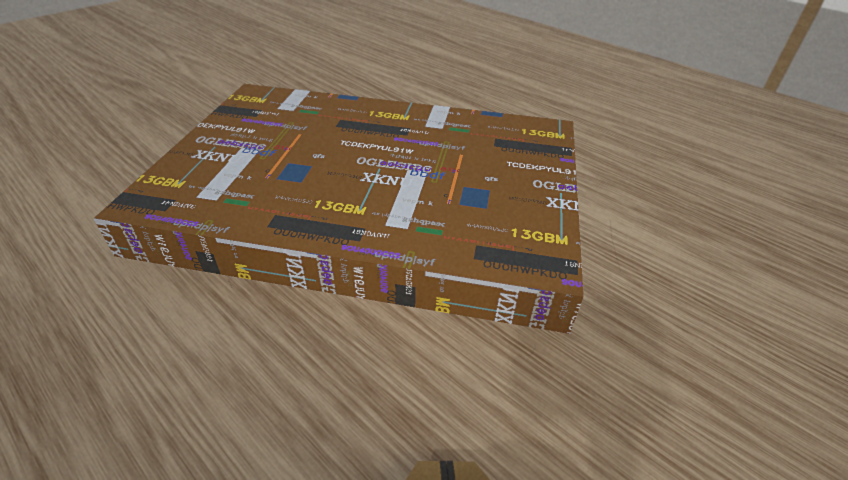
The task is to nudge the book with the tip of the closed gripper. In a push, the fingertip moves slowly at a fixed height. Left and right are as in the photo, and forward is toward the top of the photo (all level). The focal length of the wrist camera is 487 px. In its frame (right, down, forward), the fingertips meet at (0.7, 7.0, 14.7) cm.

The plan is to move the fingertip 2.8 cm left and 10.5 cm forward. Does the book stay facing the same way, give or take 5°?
Yes

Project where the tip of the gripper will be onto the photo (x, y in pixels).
(378, 239)
